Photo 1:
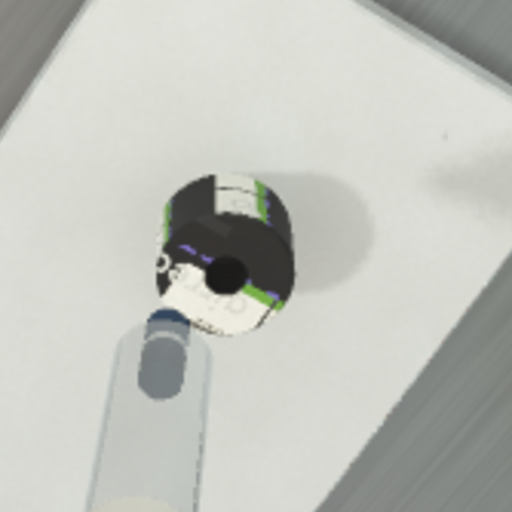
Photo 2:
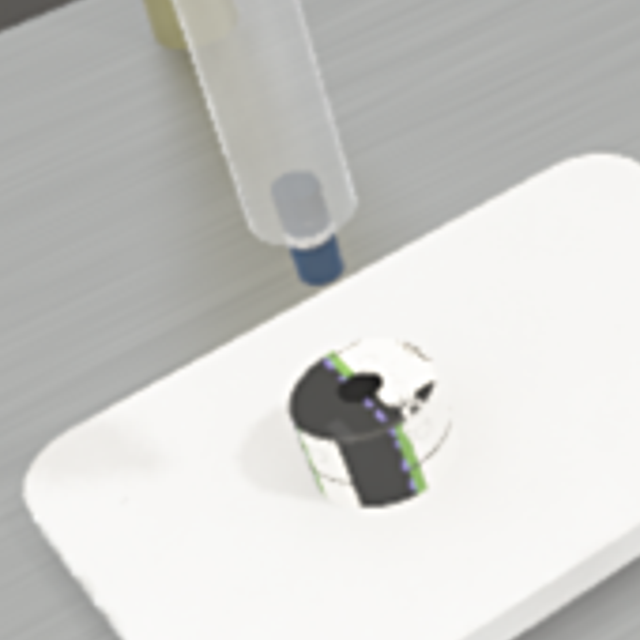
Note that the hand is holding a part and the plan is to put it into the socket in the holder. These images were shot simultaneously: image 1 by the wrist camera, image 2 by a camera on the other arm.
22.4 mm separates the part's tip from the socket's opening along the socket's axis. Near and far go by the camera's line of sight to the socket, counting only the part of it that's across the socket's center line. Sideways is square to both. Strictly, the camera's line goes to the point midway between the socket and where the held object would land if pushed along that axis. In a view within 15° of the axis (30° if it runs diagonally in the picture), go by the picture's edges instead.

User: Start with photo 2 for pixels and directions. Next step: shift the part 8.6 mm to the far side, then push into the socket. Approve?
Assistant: Not yet. Swing the part's rear end 2° left and 3° to the far side, pivoting on its tip. Then make that move, and push it straight in.
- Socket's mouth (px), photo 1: [225, 276]
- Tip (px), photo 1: [168, 326]
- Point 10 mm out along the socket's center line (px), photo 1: [226, 320]
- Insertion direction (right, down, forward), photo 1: [-0.10, -0.39, 0.92]
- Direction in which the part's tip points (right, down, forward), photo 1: [-0.04, -0.38, 0.92]
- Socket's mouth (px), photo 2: [361, 386]
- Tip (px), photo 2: [321, 271]
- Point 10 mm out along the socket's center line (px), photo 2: [334, 315]
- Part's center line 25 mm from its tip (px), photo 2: [255, 59]
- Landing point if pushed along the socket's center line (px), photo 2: [382, 437]
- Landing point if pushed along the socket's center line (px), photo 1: [171, 226]
